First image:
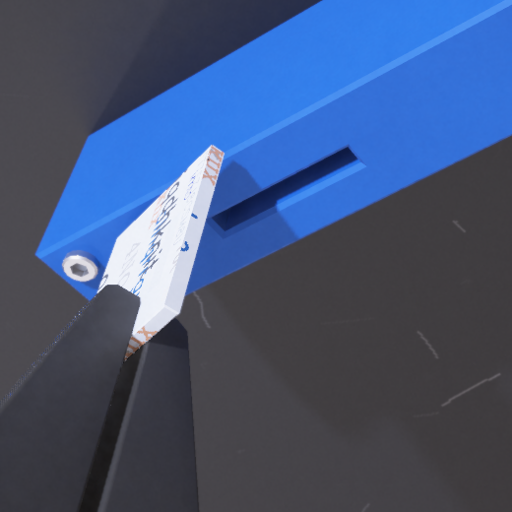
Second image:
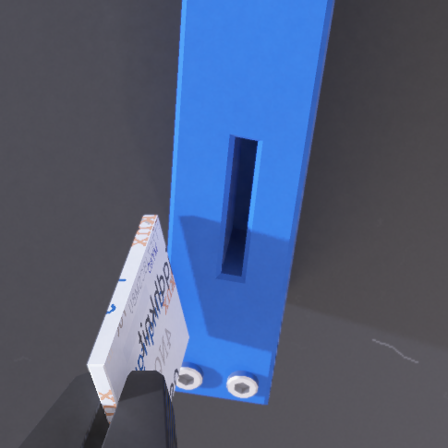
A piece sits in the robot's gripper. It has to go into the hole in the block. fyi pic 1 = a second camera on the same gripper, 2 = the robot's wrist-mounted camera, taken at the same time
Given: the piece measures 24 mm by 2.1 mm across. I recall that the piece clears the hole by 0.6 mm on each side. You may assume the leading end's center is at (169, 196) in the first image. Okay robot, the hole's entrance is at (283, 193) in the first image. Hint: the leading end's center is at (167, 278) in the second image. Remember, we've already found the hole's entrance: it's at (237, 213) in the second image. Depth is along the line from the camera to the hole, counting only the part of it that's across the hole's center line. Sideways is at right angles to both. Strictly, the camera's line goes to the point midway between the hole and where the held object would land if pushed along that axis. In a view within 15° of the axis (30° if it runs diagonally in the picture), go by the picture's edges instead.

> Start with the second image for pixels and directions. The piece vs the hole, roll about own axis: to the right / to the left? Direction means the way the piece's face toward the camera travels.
Left
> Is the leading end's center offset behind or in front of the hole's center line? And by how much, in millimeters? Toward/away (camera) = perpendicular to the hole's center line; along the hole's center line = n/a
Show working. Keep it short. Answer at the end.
The second image: leading end at (167, 278), hole at (237, 213)
The first image: leading end at (169, 196), hole at (283, 193)
Let g be the gap along the axis, d the offset away from the second image's camera, and s the offset to the right in the second image
s ≈ -7.2 mm
In the second image it looks 12.5 mm out along the axis: 0.6 g + 0.8 d + 0.03 s = 12.5
In the first image it looks -15.8 mm across the axis (right is positive): -0.79 d + 0.62 s = -15.8
Solving: g = 2.1 mm, d = 14.3 mm
Final answer: Behind, 14.3 mm
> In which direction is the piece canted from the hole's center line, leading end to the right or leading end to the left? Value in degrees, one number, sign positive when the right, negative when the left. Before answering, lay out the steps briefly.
Leading end at (167, 278)
20 mm back along its center line: (139, 368)
If it were straight, that would be at (138, 368)
The difference has a component of 0.1 px to the right
At about 7.46 px/mm, that's 0.1 / 7.46 = 0.0 mm
Its tail end leans asin(0.0 / 20) = 0° that way
Final answer: 0
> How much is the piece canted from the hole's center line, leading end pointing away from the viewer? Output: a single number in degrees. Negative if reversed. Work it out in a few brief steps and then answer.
If it were straight, the piece would be seen about 41° from end-on
It's seen about 41° from end-on
Its tail end leans 41 - 41 = 0°
Final answer: 0
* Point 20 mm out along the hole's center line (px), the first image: (264, 287)
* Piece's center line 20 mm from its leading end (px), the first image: (137, 292)
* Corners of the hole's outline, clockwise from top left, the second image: (234, 139), (257, 143), (240, 279), (220, 275)
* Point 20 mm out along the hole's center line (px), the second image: (215, 299)
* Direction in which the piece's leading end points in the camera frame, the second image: [0.00, -0.66, 0.75]
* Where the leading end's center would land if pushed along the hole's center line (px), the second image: (170, 270)
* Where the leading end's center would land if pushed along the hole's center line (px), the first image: (172, 187)
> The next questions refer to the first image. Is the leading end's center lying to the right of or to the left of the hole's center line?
Left
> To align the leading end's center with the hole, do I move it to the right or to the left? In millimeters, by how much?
Right, 15.5 mm
